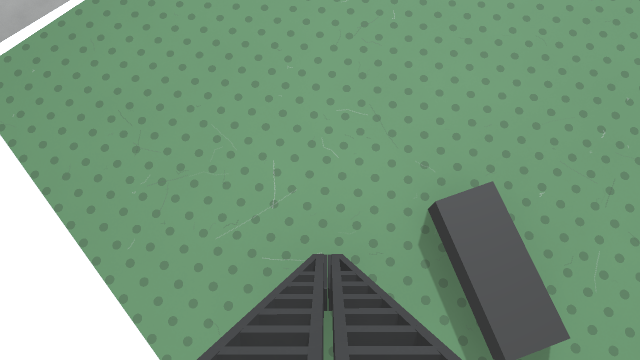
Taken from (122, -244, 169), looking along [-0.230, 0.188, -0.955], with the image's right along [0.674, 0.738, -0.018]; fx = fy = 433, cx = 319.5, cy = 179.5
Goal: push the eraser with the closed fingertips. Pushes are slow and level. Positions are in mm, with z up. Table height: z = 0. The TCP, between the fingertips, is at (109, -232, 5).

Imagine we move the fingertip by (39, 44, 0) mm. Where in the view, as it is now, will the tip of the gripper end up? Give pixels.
(486, 260)

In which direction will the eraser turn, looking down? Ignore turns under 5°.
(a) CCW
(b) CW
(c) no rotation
b
